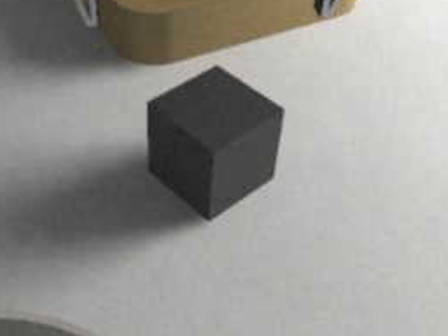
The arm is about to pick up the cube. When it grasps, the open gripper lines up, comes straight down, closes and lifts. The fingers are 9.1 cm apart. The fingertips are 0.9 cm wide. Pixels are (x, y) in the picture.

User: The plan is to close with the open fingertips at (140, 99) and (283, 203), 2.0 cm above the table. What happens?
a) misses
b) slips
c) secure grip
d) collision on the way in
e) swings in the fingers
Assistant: c
